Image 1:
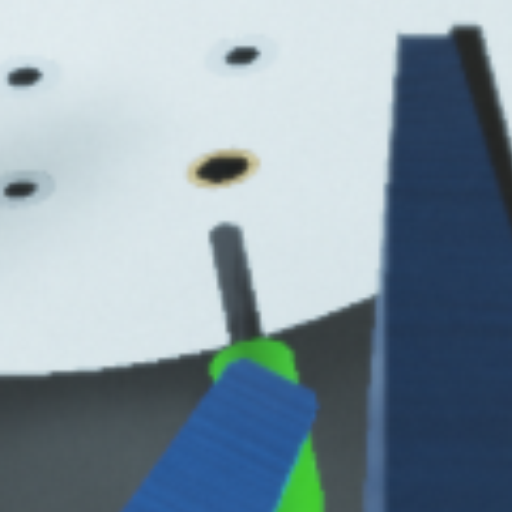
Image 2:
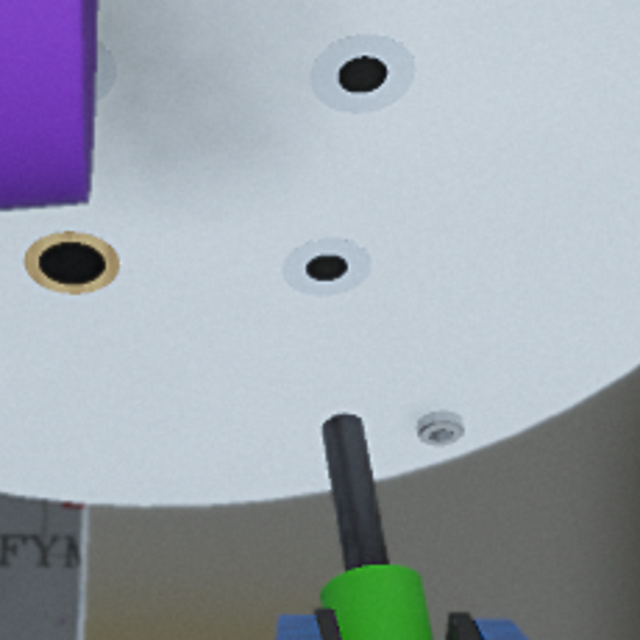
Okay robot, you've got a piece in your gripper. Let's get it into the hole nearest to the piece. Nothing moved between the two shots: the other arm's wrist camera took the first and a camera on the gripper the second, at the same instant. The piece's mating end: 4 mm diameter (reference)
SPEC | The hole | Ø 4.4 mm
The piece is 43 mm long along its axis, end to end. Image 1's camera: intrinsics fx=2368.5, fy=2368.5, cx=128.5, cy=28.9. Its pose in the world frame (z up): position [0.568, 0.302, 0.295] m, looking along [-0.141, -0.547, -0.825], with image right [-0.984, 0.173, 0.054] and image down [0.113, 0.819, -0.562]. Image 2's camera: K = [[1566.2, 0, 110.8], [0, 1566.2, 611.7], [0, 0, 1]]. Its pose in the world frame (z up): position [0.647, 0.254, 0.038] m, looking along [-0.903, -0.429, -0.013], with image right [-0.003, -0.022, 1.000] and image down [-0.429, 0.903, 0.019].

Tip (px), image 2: (341, 421)
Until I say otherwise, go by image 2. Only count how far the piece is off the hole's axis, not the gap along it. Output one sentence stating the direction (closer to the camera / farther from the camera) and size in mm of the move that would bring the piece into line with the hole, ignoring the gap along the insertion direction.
Move it 6.1 mm farther from the camera.
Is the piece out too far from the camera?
No
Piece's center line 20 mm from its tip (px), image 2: (374, 609)
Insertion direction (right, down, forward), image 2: [0.02, -0.89, 0.45]
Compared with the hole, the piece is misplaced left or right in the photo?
Right
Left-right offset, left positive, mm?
-0.7 mm
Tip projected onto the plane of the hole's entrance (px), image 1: (191, 62)
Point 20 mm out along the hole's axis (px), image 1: (272, 198)
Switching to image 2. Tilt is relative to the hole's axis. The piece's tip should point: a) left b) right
b
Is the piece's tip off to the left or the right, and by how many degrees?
The left, 6°
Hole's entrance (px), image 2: (326, 267)
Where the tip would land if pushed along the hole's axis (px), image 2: (331, 228)
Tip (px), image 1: (224, 228)
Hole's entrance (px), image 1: (241, 55)
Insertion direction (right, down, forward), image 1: [-0.15, -0.82, 0.55]
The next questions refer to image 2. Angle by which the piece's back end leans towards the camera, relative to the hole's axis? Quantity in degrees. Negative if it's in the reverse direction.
0
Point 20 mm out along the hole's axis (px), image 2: (334, 429)
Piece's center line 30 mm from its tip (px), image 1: (270, 457)
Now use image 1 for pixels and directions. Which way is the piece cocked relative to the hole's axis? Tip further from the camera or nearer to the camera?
Further
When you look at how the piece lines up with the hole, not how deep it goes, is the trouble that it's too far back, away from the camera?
No
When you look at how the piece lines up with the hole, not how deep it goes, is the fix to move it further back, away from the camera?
Yes
